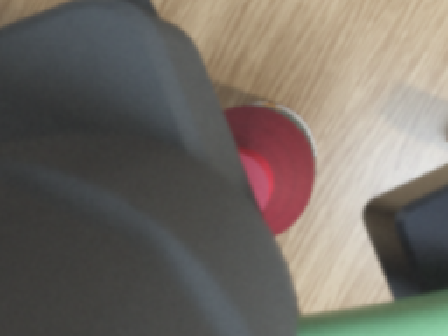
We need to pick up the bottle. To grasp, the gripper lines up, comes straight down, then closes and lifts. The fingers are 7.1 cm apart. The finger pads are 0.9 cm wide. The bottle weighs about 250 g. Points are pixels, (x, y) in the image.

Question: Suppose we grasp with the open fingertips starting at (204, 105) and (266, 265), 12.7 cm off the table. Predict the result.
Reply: It's held firmly, and lifts cleanly.
